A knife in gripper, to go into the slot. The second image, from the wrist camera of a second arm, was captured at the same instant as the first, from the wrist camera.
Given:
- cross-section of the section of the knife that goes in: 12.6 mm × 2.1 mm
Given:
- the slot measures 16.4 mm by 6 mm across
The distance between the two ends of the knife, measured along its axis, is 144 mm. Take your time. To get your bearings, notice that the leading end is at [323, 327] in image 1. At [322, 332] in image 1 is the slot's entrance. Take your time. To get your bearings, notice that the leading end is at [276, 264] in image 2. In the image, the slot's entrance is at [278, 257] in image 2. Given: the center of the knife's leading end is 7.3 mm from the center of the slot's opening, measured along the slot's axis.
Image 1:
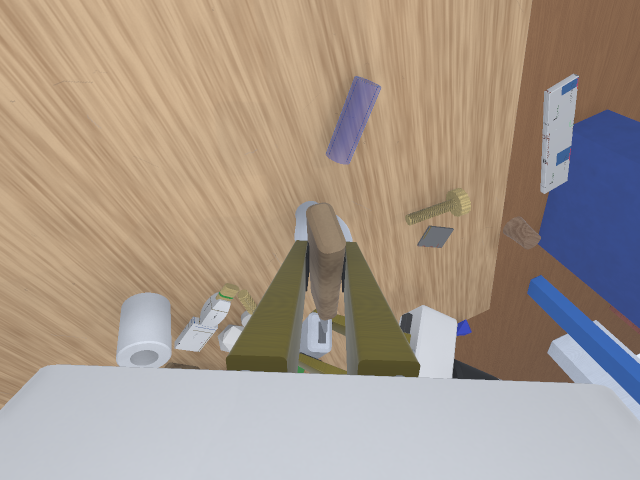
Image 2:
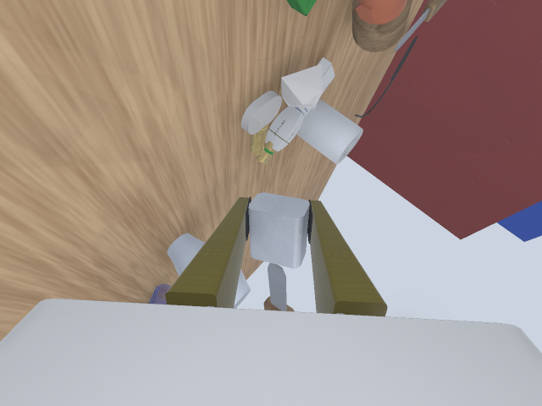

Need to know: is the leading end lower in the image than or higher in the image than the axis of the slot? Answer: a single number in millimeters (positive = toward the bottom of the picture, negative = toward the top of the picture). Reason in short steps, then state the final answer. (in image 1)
Leading end at [323, 327], slot at [322, 332]
Gap along the axis ≈ 7.3 mm
Pushed straight in, it lands at [320, 329]
Its miss has a component of 2.5 px toward the top of the picture
Scale that way ≈ 1.33 px/mm
Offset = 2.5 / 1.33 = 1.9 mm
=> -1.9

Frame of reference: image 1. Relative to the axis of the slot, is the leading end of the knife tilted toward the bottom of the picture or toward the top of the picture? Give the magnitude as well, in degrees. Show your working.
Leading end at [323, 327]
50 mm back along its center line: [323, 305]
If it were straight, that would be at [343, 309]
The difference has a component of 3.3 px toward the top of the picture
At about 1.58 px/mm, that's 3.3 / 1.58 = 2.1 mm
Its tail end leans asin(2.1 / 50) = 2° that way, so its leading end points toward the bottom of the picture
=> down, 2°

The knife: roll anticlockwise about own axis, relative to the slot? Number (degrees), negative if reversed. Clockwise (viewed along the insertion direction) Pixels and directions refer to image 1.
18

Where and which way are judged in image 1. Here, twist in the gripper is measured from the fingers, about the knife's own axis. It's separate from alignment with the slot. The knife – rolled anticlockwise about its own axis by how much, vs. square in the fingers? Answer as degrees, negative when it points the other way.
19

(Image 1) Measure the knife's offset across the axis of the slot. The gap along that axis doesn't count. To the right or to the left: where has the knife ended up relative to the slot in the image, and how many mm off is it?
To the left, 1.2 mm

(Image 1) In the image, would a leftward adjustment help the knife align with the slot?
No

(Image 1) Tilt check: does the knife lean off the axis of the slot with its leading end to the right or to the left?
right

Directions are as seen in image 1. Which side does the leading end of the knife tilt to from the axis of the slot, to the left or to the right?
right

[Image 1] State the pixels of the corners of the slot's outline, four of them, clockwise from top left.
[318, 321], [326, 321], [325, 343], [318, 343]

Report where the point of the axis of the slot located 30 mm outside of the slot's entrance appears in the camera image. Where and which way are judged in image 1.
[333, 322]

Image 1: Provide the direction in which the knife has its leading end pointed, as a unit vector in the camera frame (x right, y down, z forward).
[0.00, 0.49, 0.87]

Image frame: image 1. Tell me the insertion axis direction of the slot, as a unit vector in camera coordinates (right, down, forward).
[-0.24, 0.44, 0.86]

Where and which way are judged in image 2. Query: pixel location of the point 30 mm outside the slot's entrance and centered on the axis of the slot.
[278, 293]

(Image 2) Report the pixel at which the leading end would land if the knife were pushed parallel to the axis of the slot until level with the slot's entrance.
[276, 255]

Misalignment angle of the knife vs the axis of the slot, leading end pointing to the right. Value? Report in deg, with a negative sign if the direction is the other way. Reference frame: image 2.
-2

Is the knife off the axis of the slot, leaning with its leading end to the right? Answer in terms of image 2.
no
